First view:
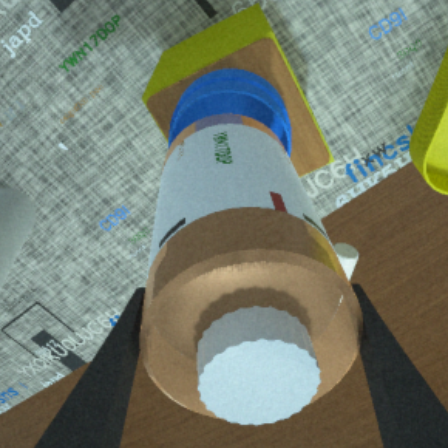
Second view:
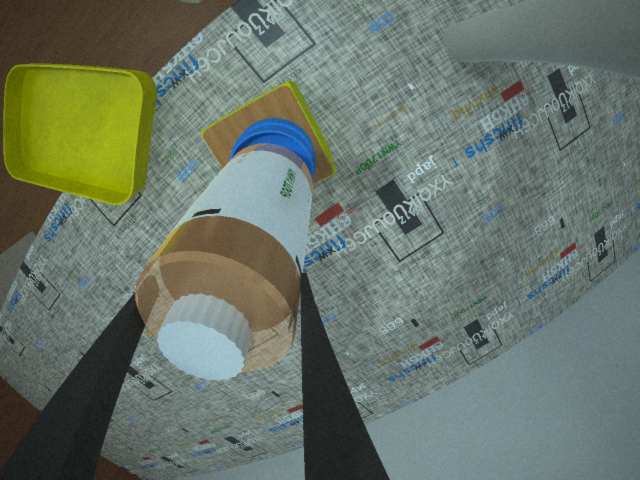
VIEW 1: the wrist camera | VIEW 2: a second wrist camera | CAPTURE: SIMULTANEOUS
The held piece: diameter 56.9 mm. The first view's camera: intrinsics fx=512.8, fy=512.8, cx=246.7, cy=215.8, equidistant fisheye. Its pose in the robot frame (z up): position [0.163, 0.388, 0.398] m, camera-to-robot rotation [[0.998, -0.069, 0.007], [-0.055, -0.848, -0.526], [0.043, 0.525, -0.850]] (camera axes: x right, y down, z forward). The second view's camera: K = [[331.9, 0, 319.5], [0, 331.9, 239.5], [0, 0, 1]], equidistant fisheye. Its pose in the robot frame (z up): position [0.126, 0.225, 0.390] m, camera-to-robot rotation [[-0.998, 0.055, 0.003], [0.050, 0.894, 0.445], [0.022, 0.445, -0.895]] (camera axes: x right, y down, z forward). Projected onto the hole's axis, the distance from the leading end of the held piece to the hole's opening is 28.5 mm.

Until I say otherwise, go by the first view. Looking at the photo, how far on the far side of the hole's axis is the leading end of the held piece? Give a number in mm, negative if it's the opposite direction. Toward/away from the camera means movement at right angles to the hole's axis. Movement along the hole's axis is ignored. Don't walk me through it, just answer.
0.9
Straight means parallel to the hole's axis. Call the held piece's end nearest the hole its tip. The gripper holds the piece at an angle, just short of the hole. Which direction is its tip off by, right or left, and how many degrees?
Left, 4.8 degrees
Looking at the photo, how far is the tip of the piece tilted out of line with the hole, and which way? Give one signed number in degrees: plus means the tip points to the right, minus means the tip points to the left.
-4.8°
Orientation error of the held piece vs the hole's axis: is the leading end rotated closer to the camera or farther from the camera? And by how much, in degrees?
Farther, 1.8°
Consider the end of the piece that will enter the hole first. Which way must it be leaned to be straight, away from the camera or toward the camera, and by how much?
Toward the camera, 1.8°
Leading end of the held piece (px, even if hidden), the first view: (226, 173)
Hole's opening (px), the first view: (229, 149)
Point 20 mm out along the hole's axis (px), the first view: (228, 164)
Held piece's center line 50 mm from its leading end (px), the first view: (234, 225)
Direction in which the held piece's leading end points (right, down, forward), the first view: [-0.09, -0.44, 0.89]
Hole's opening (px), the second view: (270, 173)
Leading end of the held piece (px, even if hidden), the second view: (267, 186)
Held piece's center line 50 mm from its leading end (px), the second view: (250, 225)
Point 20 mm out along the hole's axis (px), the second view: (267, 183)
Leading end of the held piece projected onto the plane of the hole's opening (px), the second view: (271, 171)
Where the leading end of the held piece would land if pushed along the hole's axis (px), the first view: (227, 151)
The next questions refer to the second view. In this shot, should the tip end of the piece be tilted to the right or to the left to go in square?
It should be tilted to the left.
